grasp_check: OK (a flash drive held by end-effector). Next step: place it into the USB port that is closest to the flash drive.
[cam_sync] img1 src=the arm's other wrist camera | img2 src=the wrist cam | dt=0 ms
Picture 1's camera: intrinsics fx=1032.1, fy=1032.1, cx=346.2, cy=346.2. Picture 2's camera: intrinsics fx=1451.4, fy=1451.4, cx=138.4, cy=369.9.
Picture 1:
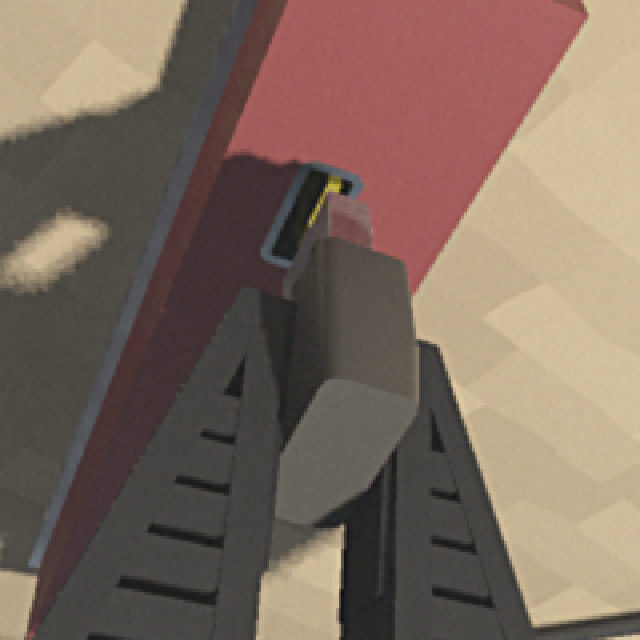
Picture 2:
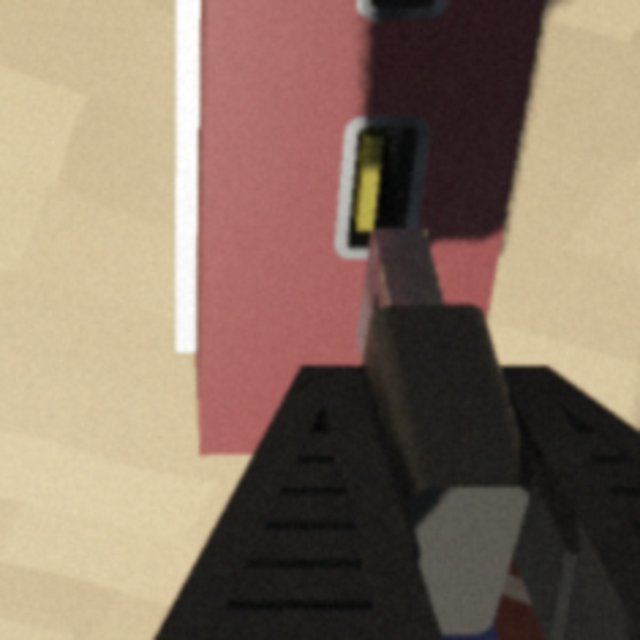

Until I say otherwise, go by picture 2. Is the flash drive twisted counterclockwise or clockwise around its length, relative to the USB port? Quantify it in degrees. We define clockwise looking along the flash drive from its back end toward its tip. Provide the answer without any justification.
1° clockwise

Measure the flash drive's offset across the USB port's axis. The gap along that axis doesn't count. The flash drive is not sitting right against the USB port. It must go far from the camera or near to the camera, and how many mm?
Near to the camera, by 3.6 mm.

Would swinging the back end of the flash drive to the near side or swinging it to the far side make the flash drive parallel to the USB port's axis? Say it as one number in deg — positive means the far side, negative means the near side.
-4

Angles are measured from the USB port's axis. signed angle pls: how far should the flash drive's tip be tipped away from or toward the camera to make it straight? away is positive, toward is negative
+4°
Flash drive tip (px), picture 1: x=325, y=242
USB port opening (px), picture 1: x=310, y=219
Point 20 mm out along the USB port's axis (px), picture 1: x=312, y=349
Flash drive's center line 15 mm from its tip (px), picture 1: x=328, y=339
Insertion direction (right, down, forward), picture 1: [-0.03, -0.70, 0.71]
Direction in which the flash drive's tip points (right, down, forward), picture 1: [-0.04, -0.65, 0.76]
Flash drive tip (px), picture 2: x=389, y=283
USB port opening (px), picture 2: x=381, y=189
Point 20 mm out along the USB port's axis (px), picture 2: x=414, y=337
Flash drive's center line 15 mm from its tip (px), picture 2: x=418, y=412
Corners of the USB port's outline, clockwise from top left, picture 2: x=357, y=126, x=419, y=126, x=403, y=248, x=346, y=249
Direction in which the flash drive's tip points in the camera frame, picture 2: [-0.02, -0.70, 0.71]
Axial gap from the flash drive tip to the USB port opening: 8.4 mm
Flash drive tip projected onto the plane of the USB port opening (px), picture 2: x=377, y=225
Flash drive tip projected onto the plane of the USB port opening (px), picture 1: x=323, y=193

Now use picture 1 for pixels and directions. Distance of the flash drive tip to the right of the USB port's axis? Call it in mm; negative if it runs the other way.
1.4
